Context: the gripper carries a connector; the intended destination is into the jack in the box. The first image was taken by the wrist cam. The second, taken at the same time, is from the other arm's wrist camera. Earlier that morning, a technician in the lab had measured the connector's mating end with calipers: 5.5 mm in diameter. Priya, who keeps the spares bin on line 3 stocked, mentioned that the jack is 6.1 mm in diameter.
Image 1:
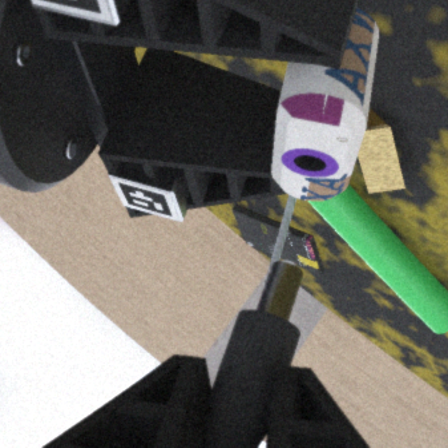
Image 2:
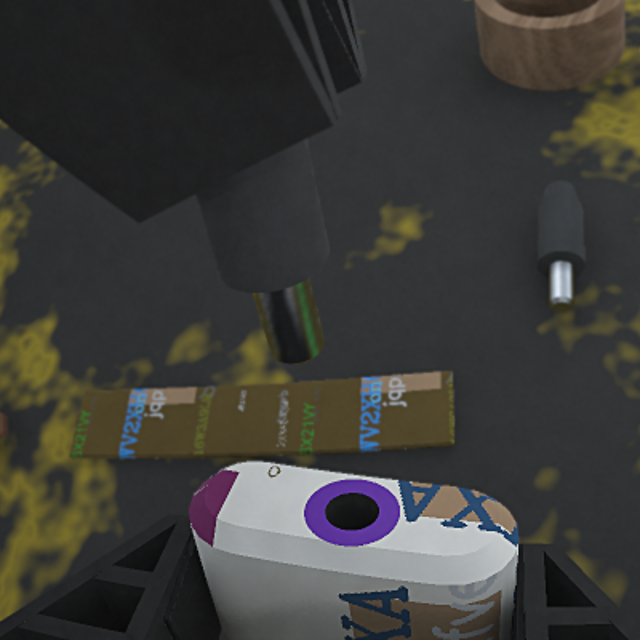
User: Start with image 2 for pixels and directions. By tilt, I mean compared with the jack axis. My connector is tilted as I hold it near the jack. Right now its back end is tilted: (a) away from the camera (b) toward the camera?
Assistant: b

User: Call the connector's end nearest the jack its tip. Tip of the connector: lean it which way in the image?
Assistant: Left

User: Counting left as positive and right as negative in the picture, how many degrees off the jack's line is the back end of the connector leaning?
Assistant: 8°

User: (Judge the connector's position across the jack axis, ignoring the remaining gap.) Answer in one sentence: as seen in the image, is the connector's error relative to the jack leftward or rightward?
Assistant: Its error is leftward.

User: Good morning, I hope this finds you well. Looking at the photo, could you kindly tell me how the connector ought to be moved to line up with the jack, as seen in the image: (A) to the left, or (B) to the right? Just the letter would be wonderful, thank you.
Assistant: B
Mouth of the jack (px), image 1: (310, 163)
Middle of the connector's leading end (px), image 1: (288, 265)
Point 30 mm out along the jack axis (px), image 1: (283, 319)
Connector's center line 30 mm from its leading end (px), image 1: (232, 435)
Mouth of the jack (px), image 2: (352, 511)
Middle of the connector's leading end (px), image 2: (299, 351)
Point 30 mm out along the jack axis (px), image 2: (332, 277)
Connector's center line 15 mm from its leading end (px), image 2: (264, 220)
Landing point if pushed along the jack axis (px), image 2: (318, 510)
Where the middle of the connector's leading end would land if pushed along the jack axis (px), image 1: (308, 153)
